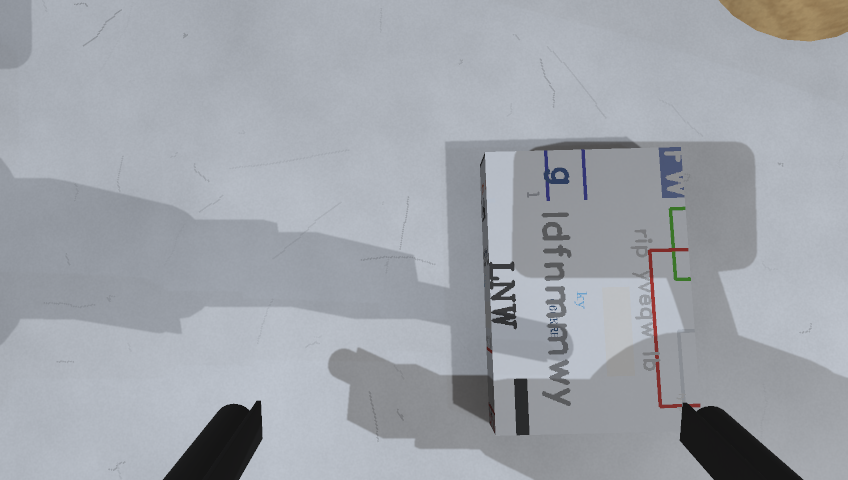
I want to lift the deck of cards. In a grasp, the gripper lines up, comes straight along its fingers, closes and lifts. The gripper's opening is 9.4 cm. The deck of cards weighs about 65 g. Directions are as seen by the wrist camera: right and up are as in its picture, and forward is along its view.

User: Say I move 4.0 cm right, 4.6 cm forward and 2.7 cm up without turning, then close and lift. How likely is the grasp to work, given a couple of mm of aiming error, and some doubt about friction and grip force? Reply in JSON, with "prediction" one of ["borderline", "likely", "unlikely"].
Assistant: {"prediction": "likely"}

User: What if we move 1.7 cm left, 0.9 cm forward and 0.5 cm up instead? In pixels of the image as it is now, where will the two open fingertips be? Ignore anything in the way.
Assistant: (202, 385) and (591, 387)

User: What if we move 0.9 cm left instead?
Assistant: (223, 419) and (642, 421)
